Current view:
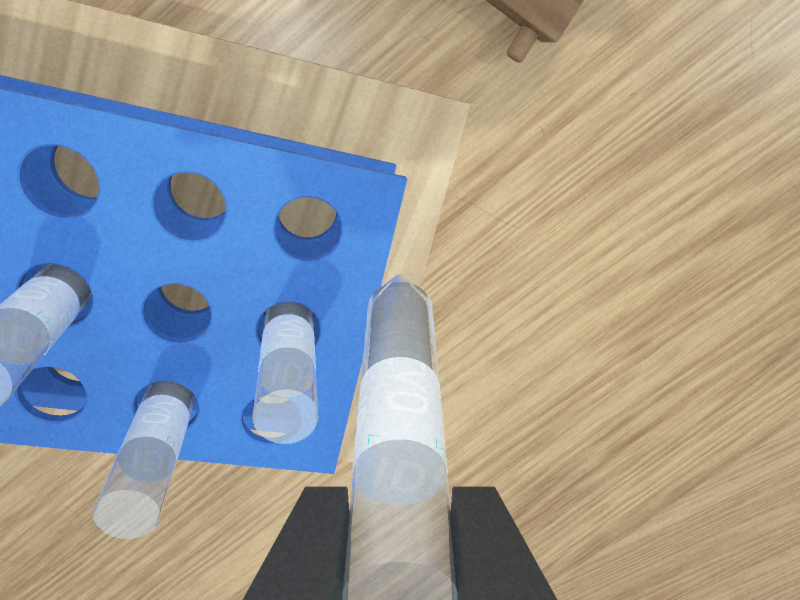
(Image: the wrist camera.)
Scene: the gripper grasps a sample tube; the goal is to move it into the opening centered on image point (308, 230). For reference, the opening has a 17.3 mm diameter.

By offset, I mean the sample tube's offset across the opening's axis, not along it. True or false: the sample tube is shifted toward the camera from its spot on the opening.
False
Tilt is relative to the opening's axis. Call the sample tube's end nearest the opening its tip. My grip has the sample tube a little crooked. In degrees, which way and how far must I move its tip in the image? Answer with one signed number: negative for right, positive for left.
10°
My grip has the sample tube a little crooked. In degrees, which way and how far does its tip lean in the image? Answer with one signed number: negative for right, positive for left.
-10°
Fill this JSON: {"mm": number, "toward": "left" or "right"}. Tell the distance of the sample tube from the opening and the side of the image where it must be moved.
{"mm": 18.7, "toward": "left"}
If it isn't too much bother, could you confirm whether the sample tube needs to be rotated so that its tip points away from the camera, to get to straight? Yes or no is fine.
Yes
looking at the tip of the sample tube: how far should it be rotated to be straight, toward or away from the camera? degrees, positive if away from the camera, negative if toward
+6°
